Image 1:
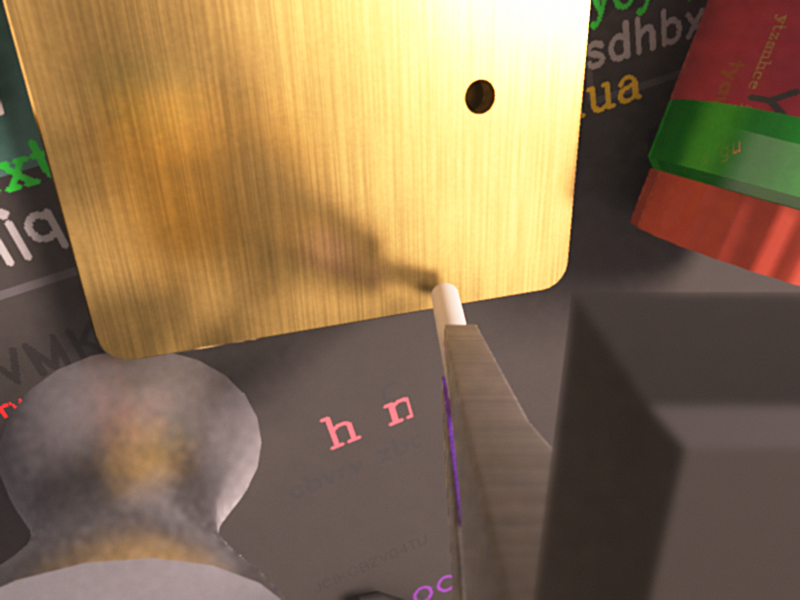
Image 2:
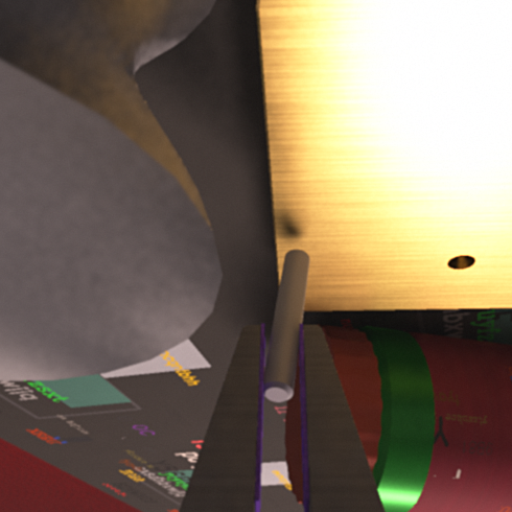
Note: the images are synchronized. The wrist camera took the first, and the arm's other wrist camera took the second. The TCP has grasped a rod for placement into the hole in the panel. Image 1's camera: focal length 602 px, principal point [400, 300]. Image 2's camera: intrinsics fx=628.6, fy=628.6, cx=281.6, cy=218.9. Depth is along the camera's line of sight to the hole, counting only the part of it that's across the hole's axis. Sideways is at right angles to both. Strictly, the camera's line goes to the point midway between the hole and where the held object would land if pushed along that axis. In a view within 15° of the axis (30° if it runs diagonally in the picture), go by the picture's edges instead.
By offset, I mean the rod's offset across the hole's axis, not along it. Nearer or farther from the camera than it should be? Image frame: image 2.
nearer

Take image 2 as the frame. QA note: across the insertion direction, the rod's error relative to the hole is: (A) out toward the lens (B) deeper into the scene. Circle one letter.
A

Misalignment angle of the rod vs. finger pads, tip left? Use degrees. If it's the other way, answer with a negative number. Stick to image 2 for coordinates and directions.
-7

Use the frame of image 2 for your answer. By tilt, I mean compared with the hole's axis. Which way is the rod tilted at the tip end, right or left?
Right

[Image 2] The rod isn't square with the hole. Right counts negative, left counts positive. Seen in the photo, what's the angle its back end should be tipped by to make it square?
-4°

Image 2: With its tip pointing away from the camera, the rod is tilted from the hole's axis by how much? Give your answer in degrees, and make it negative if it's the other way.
16

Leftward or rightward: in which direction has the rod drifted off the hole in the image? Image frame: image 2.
Leftward

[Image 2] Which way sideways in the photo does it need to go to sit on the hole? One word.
right
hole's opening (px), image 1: [480, 96]
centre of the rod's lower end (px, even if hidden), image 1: [444, 293]
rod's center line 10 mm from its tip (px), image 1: [450, 320]
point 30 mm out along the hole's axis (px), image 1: [572, 116]
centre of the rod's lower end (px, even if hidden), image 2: [297, 256]
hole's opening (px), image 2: [461, 262]
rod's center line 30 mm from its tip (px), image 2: [280, 371]
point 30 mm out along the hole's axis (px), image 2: [487, 393]
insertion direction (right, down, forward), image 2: [0.00, -0.80, 0.60]
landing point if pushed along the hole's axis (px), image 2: [297, 244]
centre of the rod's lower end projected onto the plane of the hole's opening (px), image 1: [438, 287]

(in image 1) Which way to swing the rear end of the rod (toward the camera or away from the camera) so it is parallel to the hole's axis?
away

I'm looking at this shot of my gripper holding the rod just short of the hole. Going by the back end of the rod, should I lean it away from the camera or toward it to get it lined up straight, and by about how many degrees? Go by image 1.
Away from the camera, 10°
